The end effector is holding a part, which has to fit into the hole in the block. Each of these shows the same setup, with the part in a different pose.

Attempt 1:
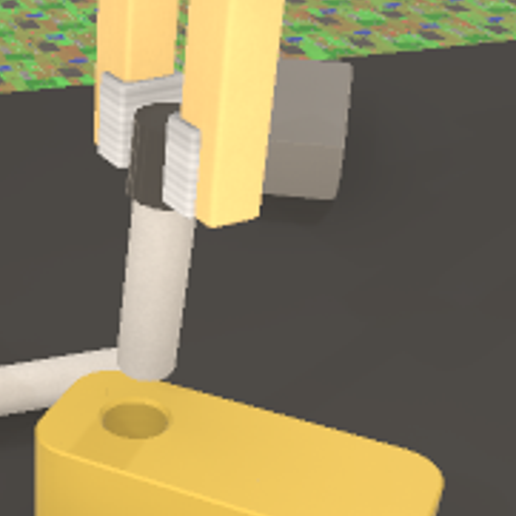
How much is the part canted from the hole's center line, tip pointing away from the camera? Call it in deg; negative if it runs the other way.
1
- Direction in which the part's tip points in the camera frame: [-0.04, 0.79, 0.61]

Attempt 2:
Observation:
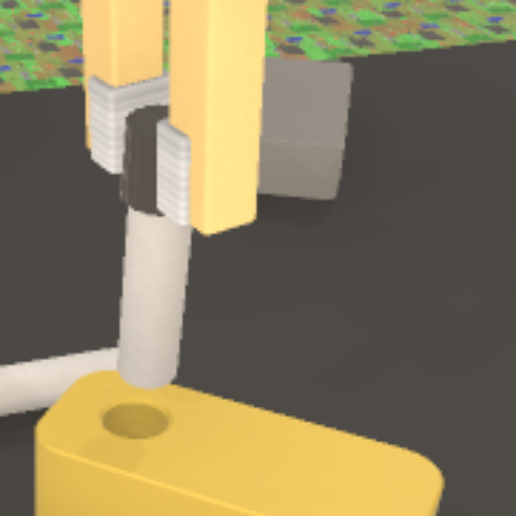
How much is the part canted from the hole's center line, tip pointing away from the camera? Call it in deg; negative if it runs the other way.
1
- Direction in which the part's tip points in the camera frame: [-0.01, 0.79, 0.61]

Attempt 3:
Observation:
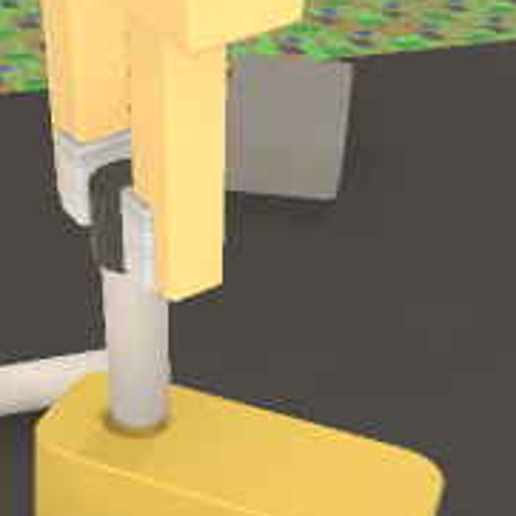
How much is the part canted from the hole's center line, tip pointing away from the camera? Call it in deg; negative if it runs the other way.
7
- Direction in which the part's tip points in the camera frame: [0.10, 0.73, 0.68]

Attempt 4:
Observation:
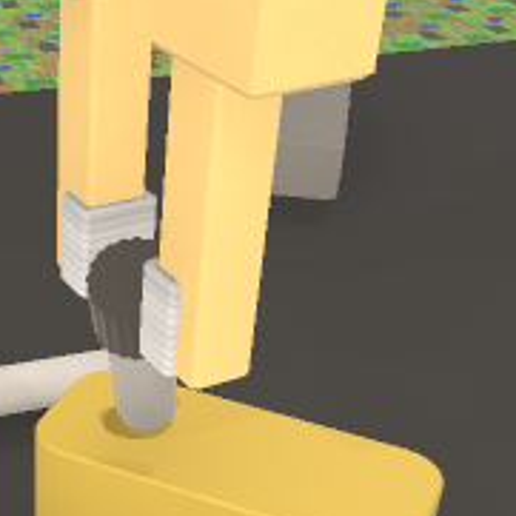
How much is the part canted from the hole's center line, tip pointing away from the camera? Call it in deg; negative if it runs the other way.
34
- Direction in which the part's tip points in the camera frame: [0.14, 0.34, 0.93]

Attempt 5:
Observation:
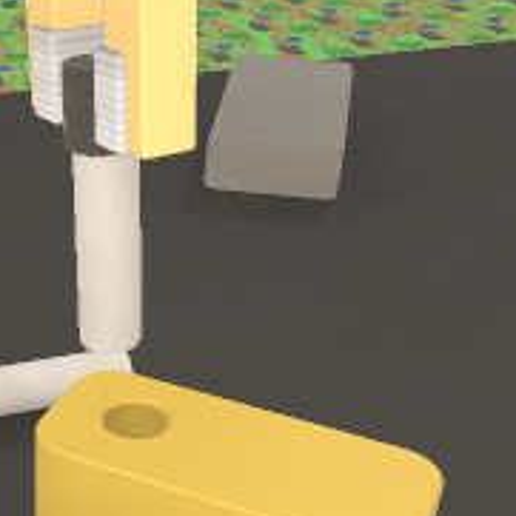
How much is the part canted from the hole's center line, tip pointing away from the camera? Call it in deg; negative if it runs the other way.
-6
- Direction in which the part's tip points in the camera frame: [0.06, 0.87, 0.49]

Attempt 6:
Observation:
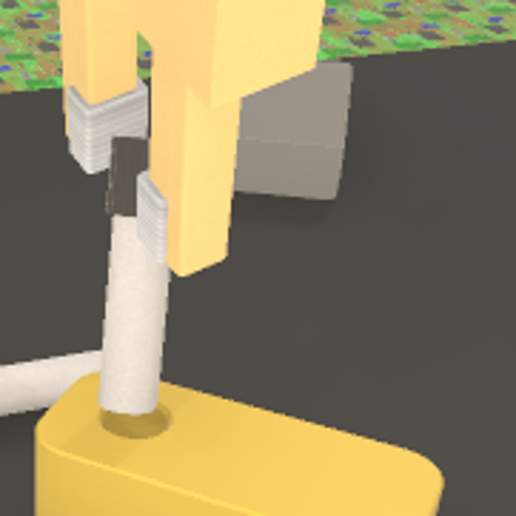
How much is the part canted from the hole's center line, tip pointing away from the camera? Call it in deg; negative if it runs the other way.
-21
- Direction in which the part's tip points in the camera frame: [-0.06, 0.96, 0.26]

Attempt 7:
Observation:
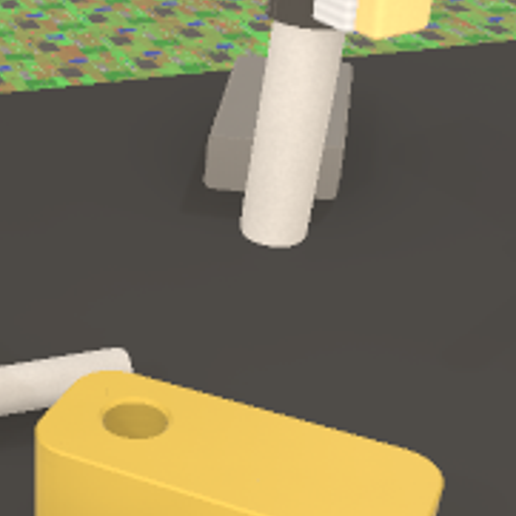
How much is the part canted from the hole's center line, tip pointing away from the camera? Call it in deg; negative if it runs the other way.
-2
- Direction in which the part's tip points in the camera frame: [-0.05, 0.82, 0.56]

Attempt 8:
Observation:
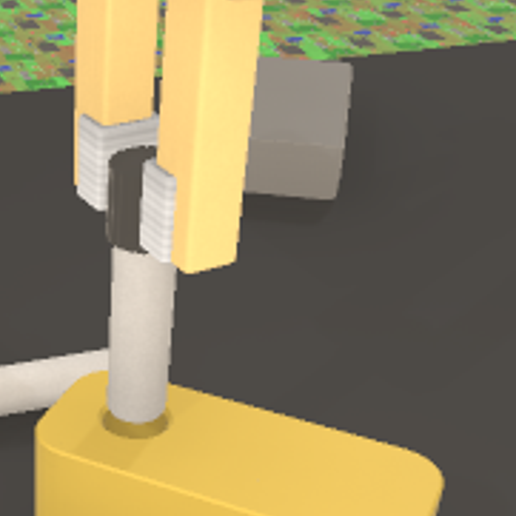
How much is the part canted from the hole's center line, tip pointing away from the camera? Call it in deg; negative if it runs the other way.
0
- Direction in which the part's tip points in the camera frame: [0.01, 0.81, 0.59]
